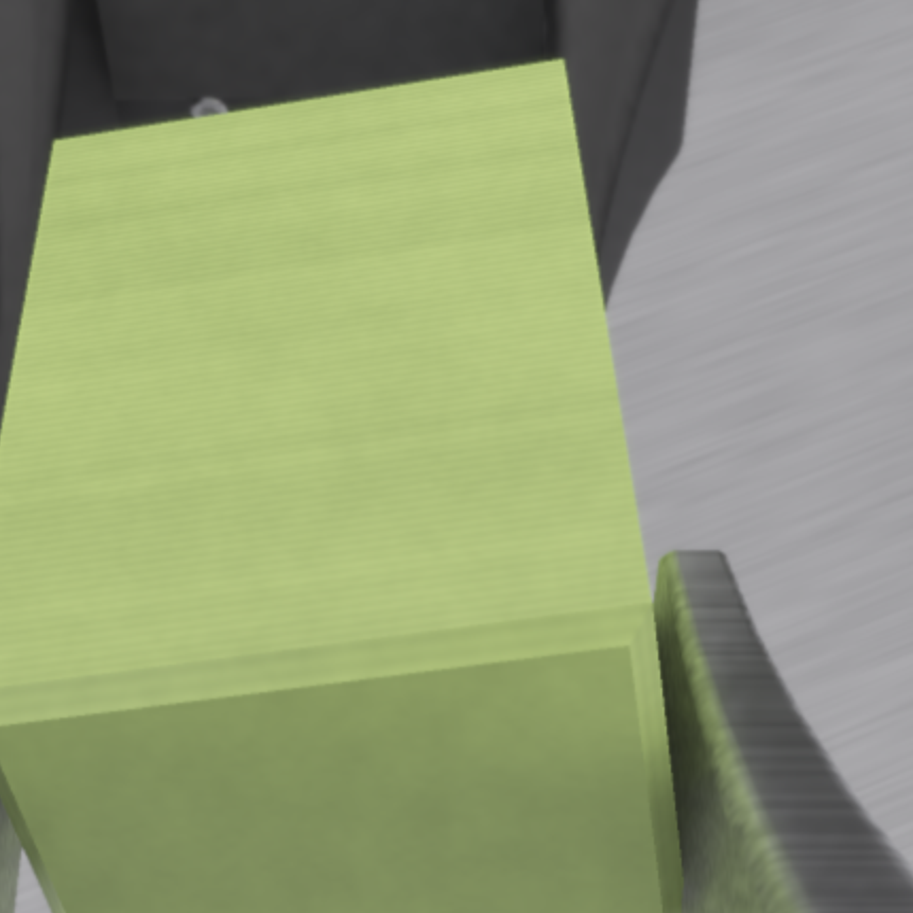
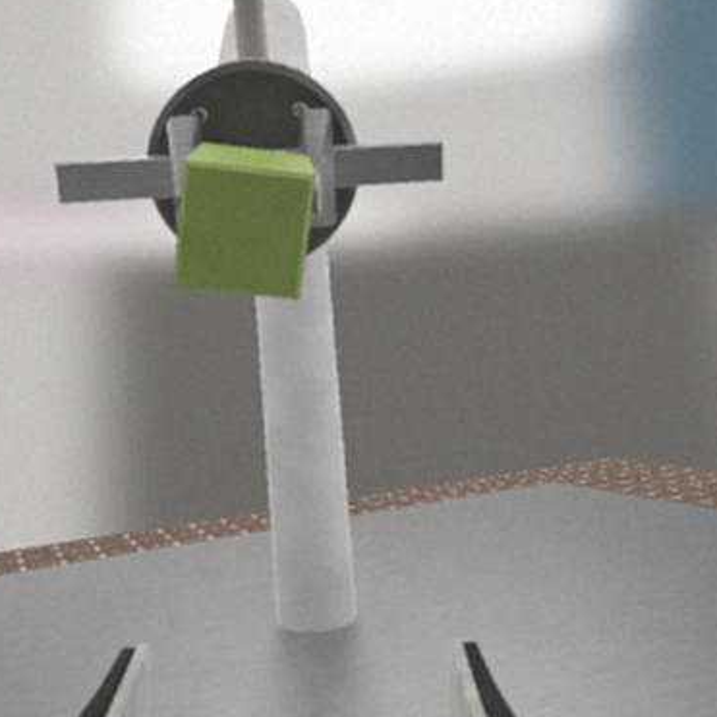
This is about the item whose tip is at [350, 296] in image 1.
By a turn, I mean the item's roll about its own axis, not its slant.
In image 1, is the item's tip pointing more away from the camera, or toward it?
Away

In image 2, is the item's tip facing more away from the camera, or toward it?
Toward

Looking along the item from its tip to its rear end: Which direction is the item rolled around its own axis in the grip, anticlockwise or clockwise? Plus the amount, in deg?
10° clockwise

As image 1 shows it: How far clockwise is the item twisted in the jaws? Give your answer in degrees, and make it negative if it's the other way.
-10

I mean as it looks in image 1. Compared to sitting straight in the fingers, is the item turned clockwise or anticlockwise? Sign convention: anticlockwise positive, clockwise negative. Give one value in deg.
10
